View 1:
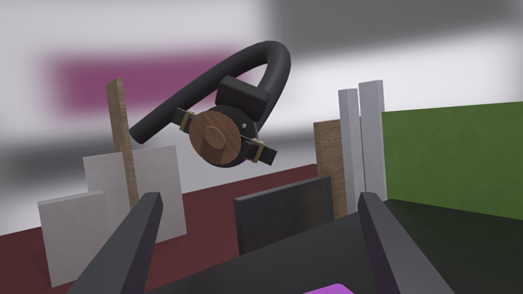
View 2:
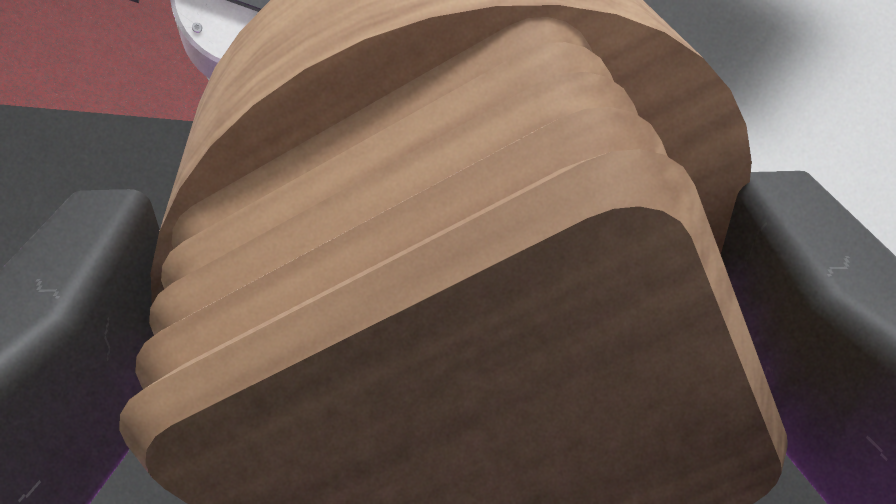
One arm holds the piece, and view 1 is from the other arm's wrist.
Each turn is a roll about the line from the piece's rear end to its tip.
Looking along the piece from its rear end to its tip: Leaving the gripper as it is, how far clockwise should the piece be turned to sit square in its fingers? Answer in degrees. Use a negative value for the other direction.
27

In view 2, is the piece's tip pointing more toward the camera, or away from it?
away
